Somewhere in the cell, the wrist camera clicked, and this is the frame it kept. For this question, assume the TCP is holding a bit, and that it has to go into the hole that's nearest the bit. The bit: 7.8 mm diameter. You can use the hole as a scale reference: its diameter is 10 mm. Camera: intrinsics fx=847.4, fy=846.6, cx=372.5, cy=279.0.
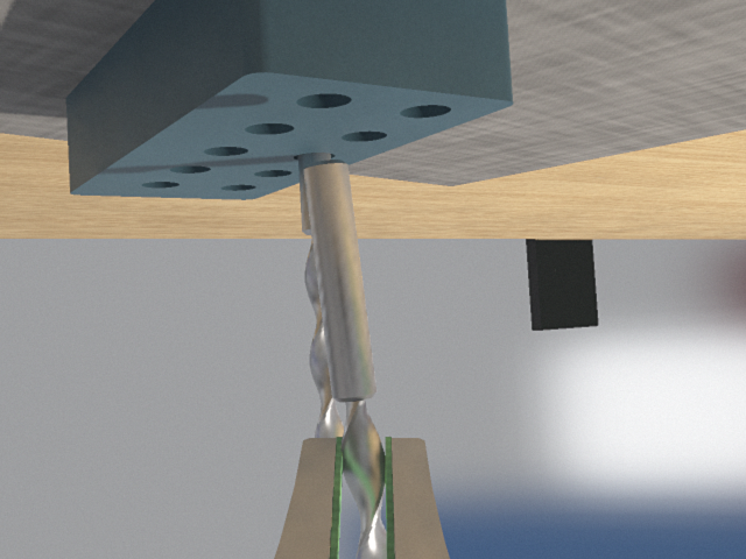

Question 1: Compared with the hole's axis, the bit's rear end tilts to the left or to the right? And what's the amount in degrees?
Right, 4.0°
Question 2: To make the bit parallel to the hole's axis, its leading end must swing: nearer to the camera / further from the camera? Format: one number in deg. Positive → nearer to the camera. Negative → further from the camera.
-1.5
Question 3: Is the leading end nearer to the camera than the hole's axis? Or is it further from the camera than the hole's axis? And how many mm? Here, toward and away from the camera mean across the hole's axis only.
Nearer, 3.6 mm
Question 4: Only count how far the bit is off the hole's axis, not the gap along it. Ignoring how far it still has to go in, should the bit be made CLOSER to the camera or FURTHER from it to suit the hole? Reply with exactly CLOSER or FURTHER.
FURTHER
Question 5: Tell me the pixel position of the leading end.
[325, 163]
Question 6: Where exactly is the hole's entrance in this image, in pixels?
[324, 101]
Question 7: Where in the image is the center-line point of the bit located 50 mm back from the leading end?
[361, 447]
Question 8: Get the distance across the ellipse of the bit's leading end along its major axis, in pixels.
36 px
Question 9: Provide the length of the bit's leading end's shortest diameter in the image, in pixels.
6 px
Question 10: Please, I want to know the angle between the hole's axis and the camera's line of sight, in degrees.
75.2°
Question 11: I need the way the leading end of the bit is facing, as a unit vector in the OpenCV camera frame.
[-0.13, -0.99, 0.02]
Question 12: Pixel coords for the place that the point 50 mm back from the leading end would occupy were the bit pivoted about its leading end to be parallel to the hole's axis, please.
[341, 451]
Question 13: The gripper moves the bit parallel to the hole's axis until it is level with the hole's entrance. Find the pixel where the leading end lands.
[321, 96]
